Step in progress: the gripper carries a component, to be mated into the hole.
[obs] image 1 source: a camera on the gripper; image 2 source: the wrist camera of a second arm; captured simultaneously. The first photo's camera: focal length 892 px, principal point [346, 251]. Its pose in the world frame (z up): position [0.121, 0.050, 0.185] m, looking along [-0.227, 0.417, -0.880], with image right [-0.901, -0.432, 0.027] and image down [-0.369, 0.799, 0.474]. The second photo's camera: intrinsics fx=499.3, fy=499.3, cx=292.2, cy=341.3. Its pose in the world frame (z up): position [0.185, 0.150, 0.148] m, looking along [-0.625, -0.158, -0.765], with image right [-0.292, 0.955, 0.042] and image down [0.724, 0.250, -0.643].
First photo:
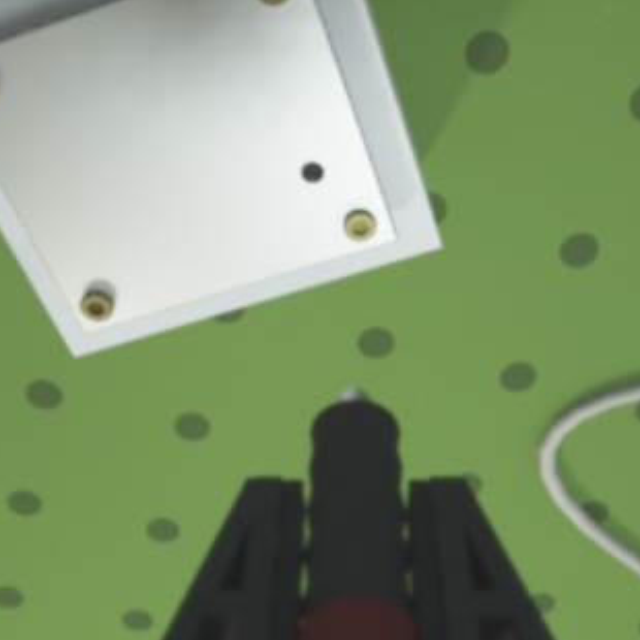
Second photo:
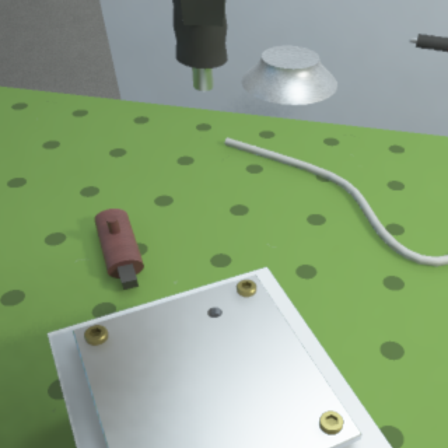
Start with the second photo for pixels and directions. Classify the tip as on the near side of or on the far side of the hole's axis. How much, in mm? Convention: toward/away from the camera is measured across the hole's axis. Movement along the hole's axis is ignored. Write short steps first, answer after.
The second photo: tip at [203, 86], hole at [214, 312]
The first photo: tip at [354, 400], hole at [312, 172]
Let g be the gap along the axis, d the offset away from the second photo's camera, and s the offset to the right in the second photo
s ≈ 2.7 mm
In the second photo it looks 44.8 mm out along the axis: 0.69 g + 0.72 d - 0.01 s = 44.8
In the first photo it looks 5.2 mm across the axis (right is positive): 1.0 d + 0.05 s = 5.2
Solving: g = 59.7 mm, d = 5.1 mm
Answer: 5.1 mm to the far side
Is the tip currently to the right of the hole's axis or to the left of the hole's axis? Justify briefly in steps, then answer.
Tip at [203, 86], hole at [214, 312]
Gap along the axis ≈ 59.6 mm
Pushed straight in, it lands at [222, 299]
Its miss has a component of 9.4 px right
Scale that way ≈ 3.52 px/mm
Offset = 9.4 / 3.52 = 2.7 mm
Answer: right
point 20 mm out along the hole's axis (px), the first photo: [311, 225]
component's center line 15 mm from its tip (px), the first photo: [355, 499]
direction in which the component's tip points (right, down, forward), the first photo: [0.00, -0.51, 0.86]
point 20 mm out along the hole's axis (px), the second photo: [208, 258]
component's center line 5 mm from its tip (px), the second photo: [202, 60]
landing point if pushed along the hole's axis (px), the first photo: [342, 186]
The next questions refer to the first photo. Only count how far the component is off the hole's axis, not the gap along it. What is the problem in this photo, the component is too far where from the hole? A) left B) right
B
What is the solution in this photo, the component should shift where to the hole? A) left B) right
A
